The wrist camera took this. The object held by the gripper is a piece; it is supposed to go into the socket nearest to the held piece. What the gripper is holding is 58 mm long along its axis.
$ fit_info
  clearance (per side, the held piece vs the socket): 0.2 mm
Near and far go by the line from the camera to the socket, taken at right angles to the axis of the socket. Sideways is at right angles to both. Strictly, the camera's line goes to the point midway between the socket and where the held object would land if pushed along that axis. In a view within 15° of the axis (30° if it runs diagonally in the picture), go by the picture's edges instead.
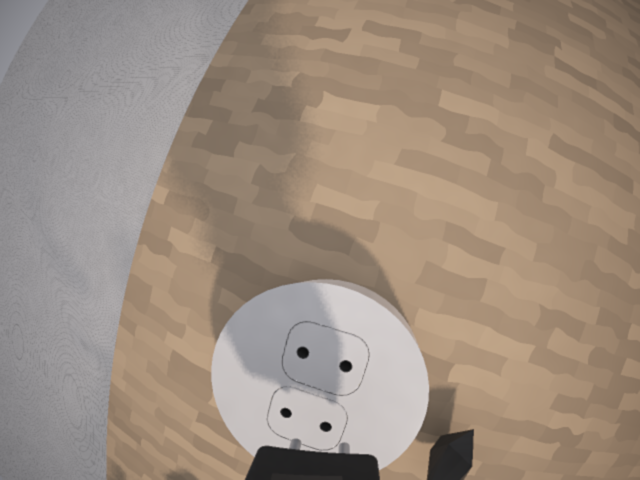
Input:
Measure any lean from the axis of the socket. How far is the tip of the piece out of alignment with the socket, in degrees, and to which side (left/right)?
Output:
9.4 degrees, left

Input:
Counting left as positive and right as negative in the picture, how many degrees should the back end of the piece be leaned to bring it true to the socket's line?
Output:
9.4°

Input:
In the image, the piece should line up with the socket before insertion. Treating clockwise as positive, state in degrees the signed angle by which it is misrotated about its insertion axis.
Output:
-11.6°

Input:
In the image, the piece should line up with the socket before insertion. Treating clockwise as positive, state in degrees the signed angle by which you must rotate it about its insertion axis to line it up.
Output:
+11.6°

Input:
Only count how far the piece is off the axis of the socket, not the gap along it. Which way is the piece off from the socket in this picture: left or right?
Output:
right

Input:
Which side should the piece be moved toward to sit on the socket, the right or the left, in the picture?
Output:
left

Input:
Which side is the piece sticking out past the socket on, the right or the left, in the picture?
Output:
right
